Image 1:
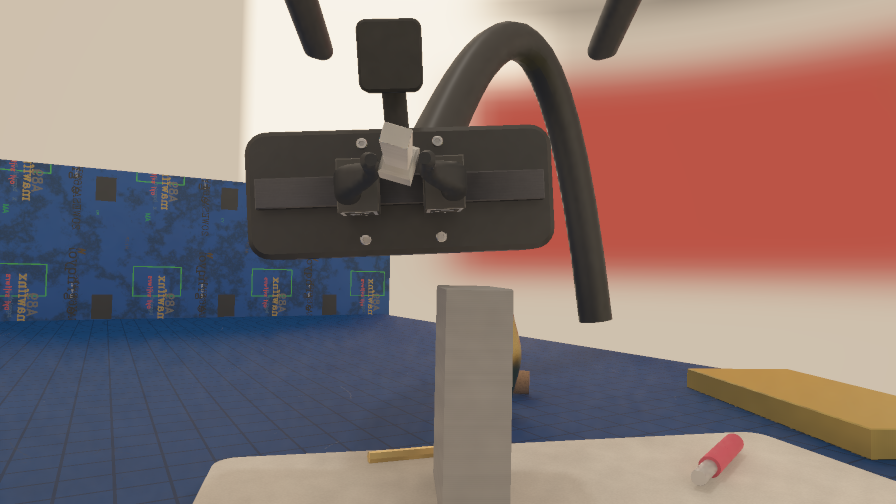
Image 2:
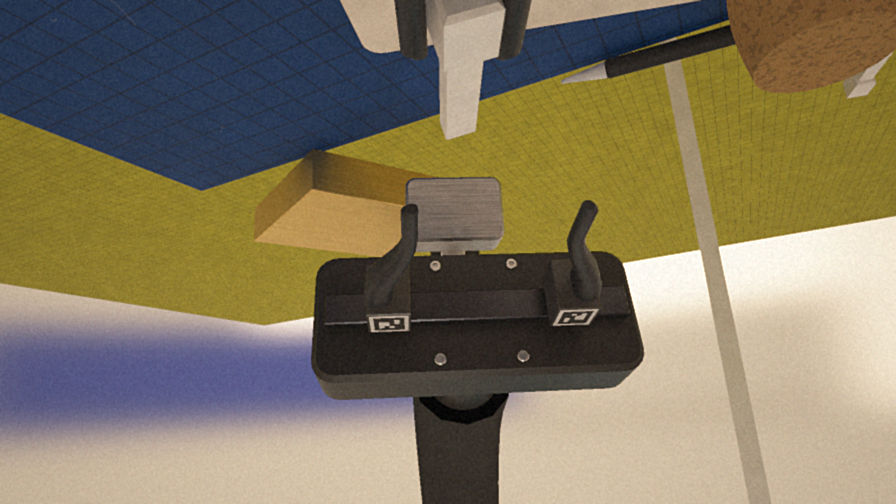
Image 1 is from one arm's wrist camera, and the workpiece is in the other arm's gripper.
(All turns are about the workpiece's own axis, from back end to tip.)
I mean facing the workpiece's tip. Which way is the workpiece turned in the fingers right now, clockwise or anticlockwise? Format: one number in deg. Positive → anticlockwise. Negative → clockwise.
-18
